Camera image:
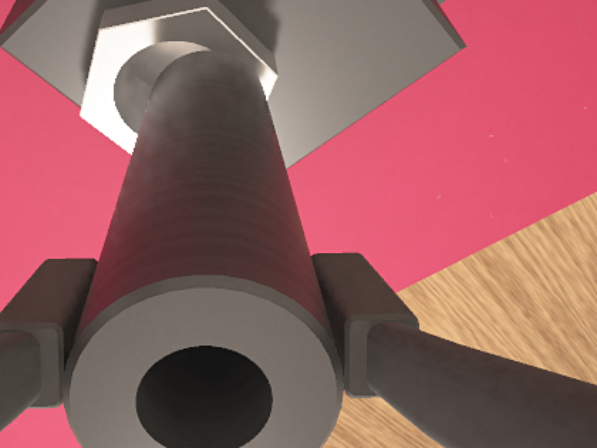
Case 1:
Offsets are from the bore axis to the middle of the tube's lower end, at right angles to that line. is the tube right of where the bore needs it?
yes
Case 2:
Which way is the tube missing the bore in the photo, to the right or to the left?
It's missing it to the right.
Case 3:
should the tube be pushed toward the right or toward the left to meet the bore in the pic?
toward the left
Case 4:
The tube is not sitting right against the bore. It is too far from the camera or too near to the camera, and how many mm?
Too near to the camera, by 1.8 mm.
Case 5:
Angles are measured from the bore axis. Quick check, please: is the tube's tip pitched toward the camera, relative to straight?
No
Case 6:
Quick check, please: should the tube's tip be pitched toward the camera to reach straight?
Yes
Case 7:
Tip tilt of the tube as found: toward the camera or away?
As found, the tip is tilted 17° away from the camera.
